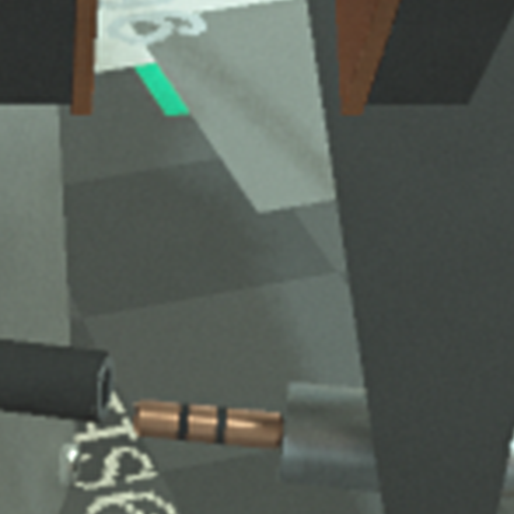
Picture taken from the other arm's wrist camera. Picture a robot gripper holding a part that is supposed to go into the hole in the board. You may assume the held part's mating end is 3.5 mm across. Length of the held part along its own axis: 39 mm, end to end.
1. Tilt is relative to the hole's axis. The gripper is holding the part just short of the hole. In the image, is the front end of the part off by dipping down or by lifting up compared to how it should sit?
down
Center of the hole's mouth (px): (105, 387)
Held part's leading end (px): (134, 417)
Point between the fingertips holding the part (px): (452, 507)
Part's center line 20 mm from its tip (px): (347, 438)
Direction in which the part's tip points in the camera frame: [-0.99, -0.09, 0.09]
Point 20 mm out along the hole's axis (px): (315, 413)
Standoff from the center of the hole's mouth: 3.1 mm
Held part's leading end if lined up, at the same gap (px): (137, 391)
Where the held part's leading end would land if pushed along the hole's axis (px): (101, 413)
